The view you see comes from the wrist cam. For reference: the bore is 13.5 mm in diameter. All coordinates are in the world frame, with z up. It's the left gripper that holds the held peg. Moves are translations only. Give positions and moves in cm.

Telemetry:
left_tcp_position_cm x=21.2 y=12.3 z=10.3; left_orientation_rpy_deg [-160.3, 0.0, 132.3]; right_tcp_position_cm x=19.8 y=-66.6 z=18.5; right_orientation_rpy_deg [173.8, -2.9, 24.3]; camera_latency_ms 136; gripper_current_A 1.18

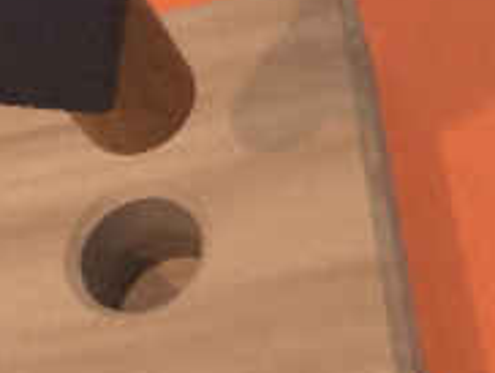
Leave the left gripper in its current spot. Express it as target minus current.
x=0.0 y=0.0 z=0.0
